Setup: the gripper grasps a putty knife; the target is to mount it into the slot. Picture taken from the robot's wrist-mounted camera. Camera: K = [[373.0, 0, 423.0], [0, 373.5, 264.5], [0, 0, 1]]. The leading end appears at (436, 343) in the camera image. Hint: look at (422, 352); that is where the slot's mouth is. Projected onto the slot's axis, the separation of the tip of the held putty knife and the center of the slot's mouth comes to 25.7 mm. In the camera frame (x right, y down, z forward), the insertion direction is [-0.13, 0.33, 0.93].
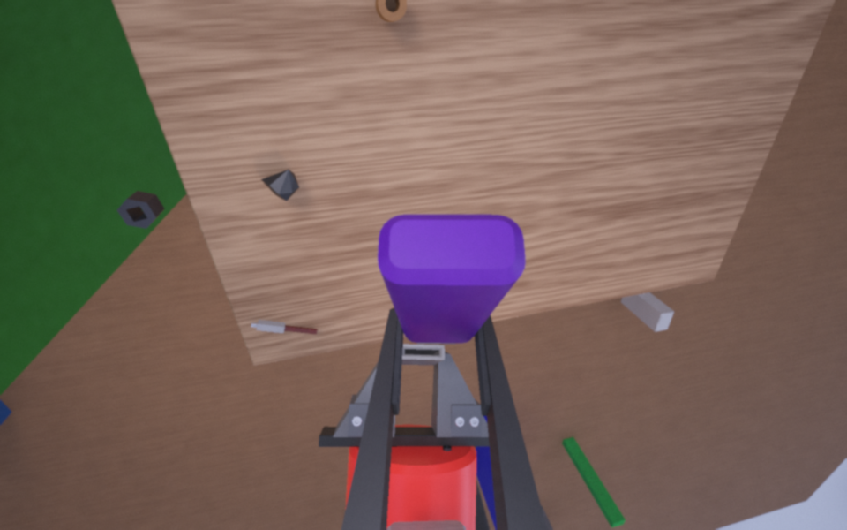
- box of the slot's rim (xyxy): [404, 348, 440, 355]
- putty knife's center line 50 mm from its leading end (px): (439, 322)
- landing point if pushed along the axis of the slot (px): (428, 350)
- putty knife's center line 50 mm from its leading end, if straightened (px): (460, 321)
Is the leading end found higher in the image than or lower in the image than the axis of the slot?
higher
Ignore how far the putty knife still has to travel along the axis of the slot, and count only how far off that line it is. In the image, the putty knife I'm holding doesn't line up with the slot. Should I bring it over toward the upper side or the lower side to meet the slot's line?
lower
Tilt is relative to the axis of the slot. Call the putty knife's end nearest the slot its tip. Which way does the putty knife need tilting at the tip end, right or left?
Left
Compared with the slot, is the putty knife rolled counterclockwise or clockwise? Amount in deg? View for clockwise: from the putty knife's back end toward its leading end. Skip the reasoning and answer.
0 degrees
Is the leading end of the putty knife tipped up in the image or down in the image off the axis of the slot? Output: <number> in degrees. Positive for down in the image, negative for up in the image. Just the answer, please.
0
